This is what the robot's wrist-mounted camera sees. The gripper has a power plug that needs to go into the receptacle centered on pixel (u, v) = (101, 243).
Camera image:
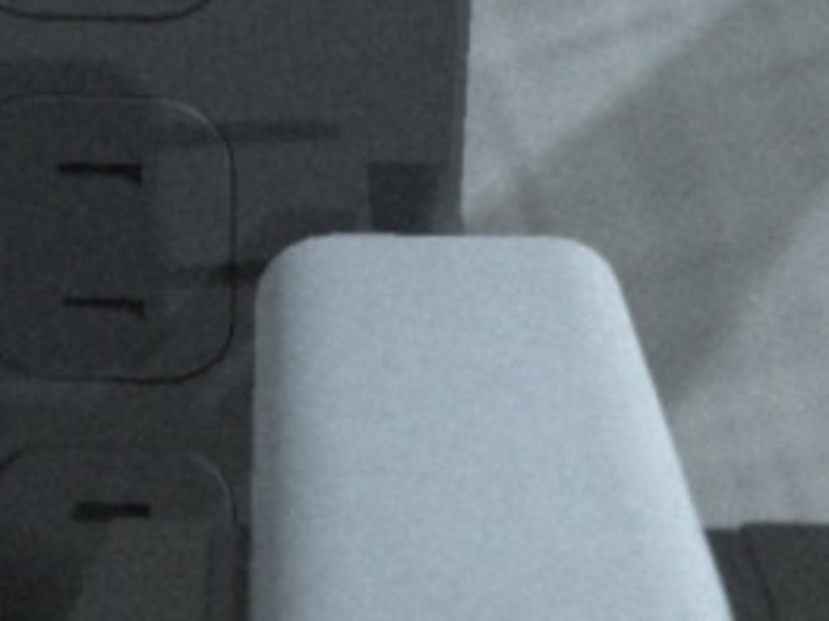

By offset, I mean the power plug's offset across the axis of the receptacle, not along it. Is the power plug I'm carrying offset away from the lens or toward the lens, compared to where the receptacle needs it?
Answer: It's offset toward the lens.
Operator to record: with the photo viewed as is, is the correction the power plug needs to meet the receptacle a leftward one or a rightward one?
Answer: Leftward
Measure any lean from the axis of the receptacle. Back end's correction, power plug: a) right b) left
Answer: b
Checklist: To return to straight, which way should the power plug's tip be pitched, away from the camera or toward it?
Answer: The tip should be pitched 2° away from the camera.
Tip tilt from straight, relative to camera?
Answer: 2° toward the camera.
